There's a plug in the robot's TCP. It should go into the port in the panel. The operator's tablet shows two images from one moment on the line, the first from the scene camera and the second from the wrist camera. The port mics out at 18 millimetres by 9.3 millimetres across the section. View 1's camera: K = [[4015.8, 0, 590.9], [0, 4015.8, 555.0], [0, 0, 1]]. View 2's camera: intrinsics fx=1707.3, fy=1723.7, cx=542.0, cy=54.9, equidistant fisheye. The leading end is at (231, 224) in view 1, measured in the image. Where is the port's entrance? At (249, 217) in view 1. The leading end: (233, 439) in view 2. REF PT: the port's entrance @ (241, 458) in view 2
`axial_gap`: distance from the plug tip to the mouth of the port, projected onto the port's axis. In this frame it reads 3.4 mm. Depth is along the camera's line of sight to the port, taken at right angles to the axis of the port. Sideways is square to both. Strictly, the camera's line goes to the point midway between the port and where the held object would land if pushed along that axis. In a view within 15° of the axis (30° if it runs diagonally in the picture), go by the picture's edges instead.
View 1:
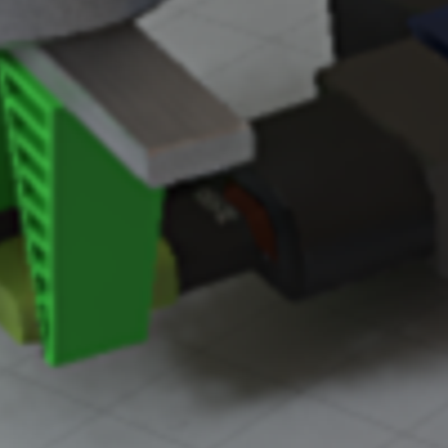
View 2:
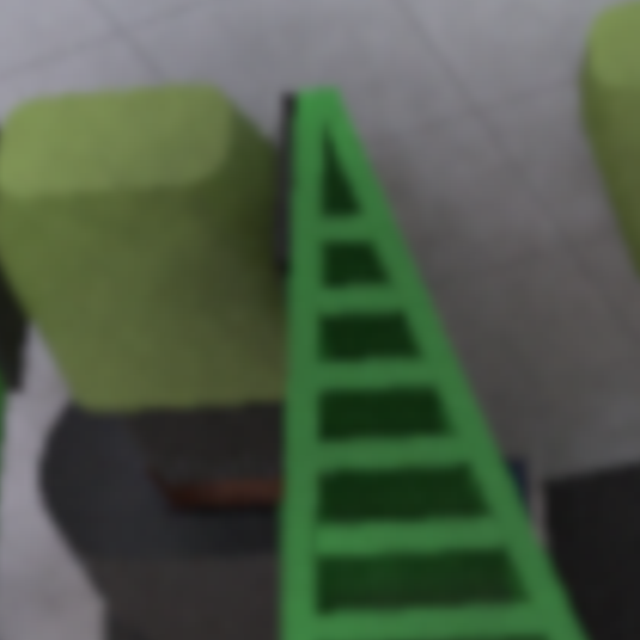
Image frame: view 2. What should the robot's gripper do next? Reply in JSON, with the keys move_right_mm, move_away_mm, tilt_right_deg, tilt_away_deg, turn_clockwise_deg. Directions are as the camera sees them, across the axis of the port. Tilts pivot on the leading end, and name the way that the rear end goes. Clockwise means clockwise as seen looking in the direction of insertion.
{"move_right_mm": 0.0, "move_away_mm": -0.2, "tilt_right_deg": 0, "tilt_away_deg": 0, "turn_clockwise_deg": 0}
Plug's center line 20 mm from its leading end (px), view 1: (124, 260)
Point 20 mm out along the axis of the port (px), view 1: (142, 253)
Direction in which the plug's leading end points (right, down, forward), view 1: [0.85, -0.33, 0.41]
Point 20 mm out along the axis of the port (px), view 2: (192, 341)
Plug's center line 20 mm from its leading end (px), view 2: (182, 317)
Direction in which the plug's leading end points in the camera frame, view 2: [0.06, 0.67, 0.74]
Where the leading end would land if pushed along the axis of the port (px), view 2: (240, 457)
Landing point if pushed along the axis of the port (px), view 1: (249, 218)
